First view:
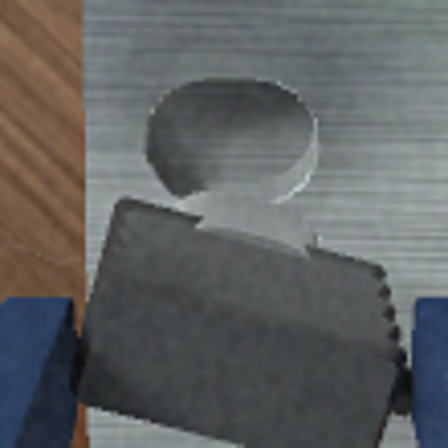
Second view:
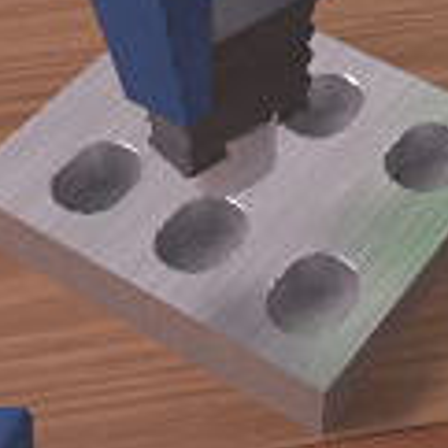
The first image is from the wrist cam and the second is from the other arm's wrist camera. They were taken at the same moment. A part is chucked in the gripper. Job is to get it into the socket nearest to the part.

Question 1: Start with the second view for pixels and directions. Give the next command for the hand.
Twist the part 15° counterclockwise, as seen from its rear end. Move the part 5.6 mm left and 3.1 mm farther from the camera. Then slide it straight in.
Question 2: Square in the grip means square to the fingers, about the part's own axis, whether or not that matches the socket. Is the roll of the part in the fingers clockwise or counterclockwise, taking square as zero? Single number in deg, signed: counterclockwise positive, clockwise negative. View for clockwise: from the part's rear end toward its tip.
-16
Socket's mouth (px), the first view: (231, 143)
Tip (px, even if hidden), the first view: (238, 253)
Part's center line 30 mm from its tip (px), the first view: (237, 359)
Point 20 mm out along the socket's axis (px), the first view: (230, 189)
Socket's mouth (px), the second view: (201, 233)
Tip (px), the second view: (231, 165)
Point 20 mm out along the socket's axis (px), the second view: (198, 159)
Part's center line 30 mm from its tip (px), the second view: (229, 32)
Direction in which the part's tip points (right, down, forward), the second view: [-0.02, 0.60, 0.80]
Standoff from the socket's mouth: 21.7 mm
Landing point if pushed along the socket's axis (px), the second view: (232, 244)
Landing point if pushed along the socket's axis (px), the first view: (239, 196)
